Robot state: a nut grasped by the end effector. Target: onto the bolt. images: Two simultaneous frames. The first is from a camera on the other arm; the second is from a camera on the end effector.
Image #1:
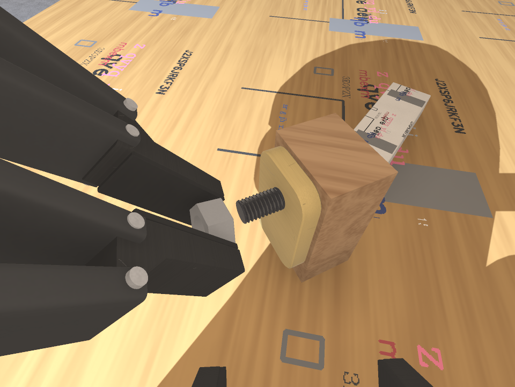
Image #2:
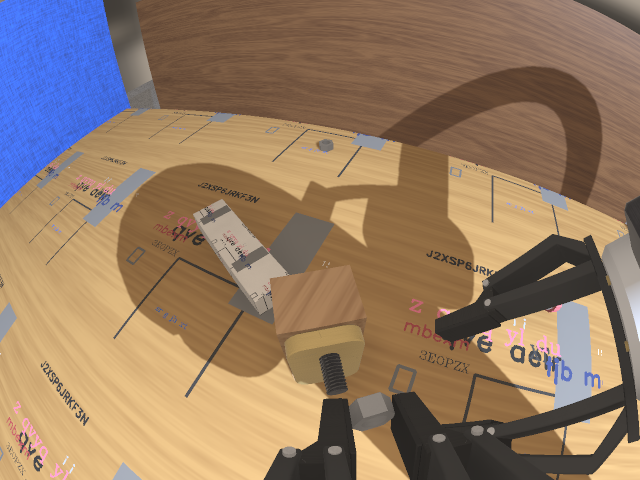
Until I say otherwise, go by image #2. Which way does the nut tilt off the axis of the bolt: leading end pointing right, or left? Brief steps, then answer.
Leading end at (367, 403)
10 mm back along its center line: (374, 421)
If it were straight, that would be at (372, 422)
The difference has a component of 1.4 px right
At about 2.19 px/mm, that's 1.4 / 2.19 = 0.6 mm
Its back end leans asin(0.6 / 10) = 3° that way, so its leading end points left
Final answer: Left
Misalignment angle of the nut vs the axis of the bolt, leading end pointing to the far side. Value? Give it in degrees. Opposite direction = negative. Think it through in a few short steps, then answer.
If it were straight, the nut would be seen about 80° from end-on
It's seen about 69° from end-on
Its back end leans 80 - 69 = 11° to the near side, so its leading end points to the far side
Final answer: 11
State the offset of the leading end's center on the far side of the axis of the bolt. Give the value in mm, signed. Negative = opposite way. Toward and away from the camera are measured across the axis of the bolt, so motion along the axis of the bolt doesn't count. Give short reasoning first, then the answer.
Image #2: leading end at (367, 403), bolt at (337, 392)
Image #1: leading end at (223, 223), bolt at (240, 212)
Let g be the gap along the axis, d the offset away from image #2's camera, and s the offset to the right in image #2
s ≈ 12.9 mm
In image #2 it looks 8.8 mm out along the axis: 0.97 g + 0.23 d - 0.01 s = 8.8
In image #1 it looks 1.9 mm across the axis (down is positive): 0.64 d + 0.77 s = 1.9
Solving: g = 12.2 mm, d = -12.6 mm
Final answer: -12.6
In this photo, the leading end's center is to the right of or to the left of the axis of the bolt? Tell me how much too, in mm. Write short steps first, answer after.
Leading end at (367, 403), bolt at (337, 392)
Gap along the axis ≈ 12.0 mm
Pushed straight on, it lands at (361, 380)
Its miss has a component of 25.7 px right
Scale that way ≈ 1.99 px/mm
Offset = 25.7 / 1.99 = 12.9 mm
Final answer: Right, 12.9 mm
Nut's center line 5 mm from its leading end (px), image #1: (212, 227)
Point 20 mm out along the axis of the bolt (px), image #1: (199, 227)
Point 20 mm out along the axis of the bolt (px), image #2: (346, 427)
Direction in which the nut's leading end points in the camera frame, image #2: [-0.24, -0.56, 0.80]
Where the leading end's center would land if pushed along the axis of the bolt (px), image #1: (251, 213)
